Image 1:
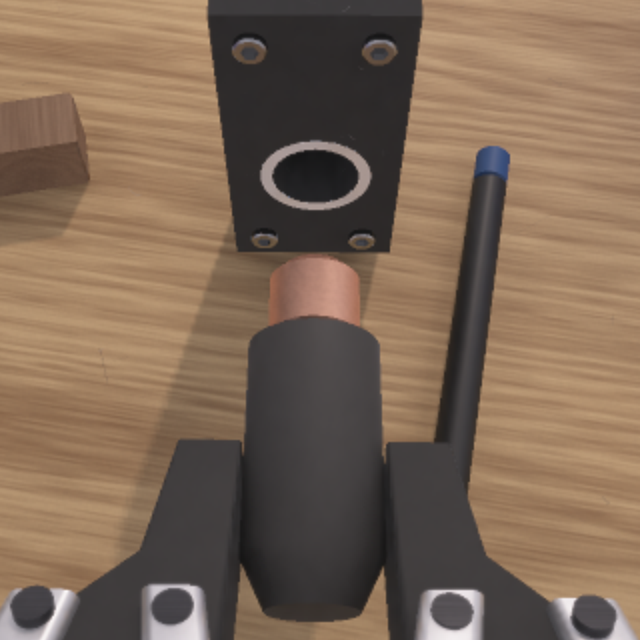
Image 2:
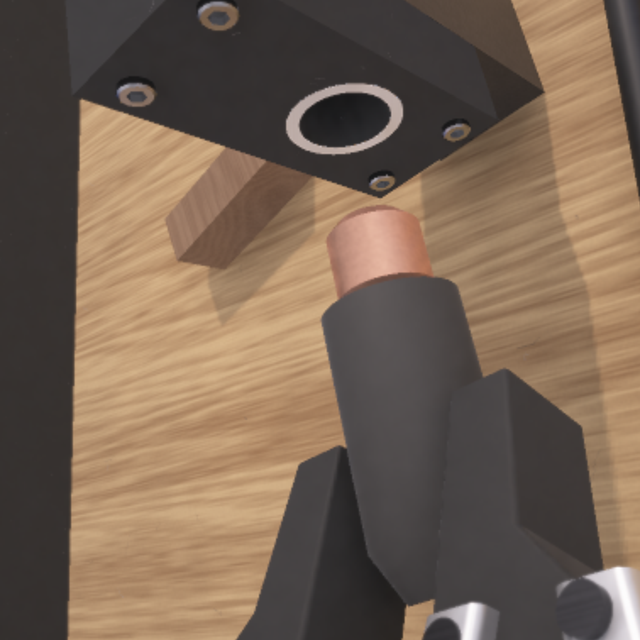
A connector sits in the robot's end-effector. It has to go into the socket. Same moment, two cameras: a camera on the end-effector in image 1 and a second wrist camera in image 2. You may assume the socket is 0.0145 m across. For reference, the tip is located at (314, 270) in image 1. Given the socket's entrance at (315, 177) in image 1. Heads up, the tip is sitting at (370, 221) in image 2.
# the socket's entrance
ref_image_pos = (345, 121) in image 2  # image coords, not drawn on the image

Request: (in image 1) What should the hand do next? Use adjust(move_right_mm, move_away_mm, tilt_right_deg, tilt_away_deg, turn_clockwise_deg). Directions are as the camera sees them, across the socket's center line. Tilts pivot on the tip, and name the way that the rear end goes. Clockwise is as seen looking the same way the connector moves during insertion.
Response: adjust(0.0, -0.2, 0, 0, 0)
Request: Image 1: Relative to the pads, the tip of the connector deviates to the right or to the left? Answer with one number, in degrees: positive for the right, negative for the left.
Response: 0
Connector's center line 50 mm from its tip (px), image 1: (312, 594)
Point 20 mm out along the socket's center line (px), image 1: (314, 279)
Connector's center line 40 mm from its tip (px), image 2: (435, 491)
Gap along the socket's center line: 18.3 mm
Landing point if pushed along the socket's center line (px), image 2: (346, 121)
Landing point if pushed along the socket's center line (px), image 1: (315, 178)
